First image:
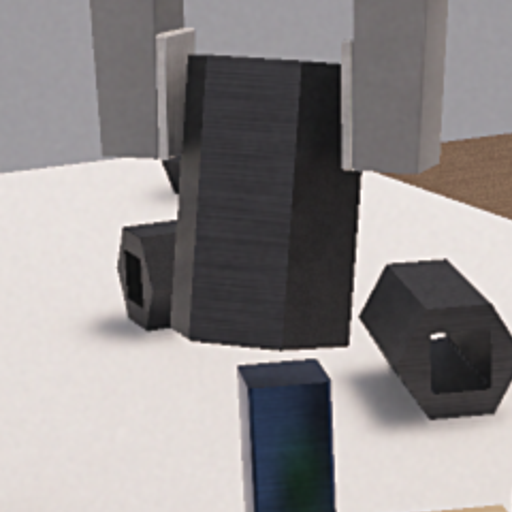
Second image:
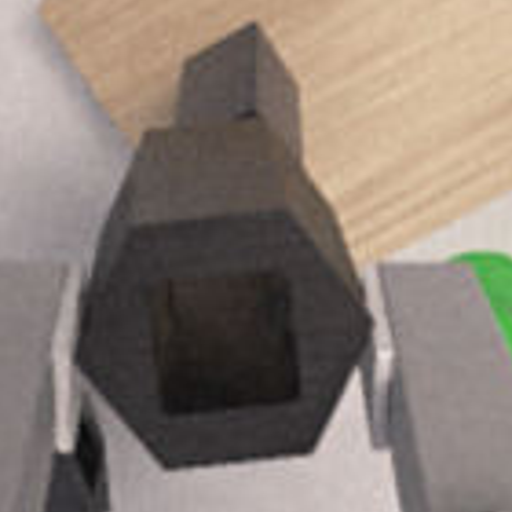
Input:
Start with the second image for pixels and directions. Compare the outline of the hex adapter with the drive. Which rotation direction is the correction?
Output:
Counterclockwise
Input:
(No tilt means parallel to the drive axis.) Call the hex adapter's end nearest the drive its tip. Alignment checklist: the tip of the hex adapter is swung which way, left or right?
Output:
left
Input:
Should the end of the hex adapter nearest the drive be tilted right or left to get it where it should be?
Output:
right
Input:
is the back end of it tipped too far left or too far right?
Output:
right
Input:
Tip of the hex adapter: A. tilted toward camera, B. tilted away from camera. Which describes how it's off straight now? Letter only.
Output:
B
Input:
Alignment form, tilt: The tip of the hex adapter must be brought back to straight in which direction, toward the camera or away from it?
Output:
The tip must be brought back 11° toward the camera.
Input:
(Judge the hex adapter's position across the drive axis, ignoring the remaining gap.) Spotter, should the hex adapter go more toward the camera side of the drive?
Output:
Yes
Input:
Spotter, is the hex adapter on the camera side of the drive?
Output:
No
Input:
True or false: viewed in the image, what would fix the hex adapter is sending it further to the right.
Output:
True
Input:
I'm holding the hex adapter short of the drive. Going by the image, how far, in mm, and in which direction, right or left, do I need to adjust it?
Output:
2.2 mm, right
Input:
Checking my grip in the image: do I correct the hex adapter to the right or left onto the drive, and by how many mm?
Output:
Right, 2.2 mm
